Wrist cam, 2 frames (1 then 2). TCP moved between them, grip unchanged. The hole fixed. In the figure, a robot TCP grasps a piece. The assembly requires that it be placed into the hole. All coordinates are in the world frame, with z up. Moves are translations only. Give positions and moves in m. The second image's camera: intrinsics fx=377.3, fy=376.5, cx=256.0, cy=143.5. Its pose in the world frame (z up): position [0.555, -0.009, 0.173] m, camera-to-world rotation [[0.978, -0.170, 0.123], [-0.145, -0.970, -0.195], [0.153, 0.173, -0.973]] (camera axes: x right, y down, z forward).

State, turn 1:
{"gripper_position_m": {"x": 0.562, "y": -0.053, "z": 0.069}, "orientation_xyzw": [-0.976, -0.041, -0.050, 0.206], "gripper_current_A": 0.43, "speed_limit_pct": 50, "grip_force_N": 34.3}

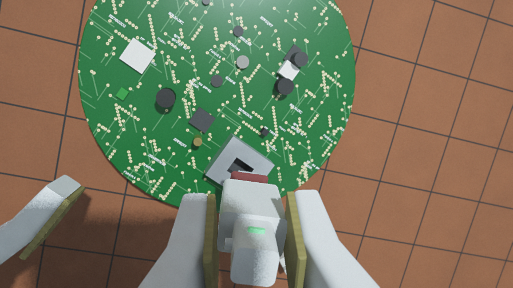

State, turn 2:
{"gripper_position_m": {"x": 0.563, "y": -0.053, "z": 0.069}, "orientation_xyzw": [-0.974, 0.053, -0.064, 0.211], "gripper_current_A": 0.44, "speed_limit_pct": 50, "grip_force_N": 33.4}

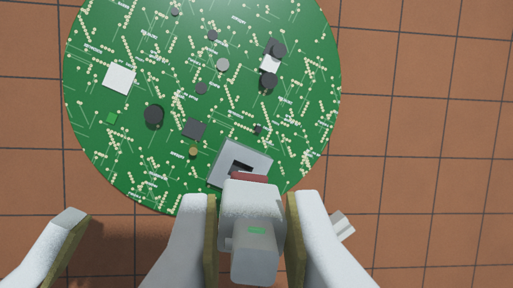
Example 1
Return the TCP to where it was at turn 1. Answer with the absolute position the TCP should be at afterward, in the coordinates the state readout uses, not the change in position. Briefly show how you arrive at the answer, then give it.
Now at {"x": 0.563, "y": -0.053, "z": 0.069}
Move by {"x": -0.001, "y": 0.000, "z": 0.000}
x: 0.563 - 0.001 = 0.562
y: -0.053 + 0.000 = -0.053
z: 0.069 + 0.000 = 0.069
So: {"x": 0.562, "y": -0.053, "z": 0.069}

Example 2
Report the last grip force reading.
33.4 N
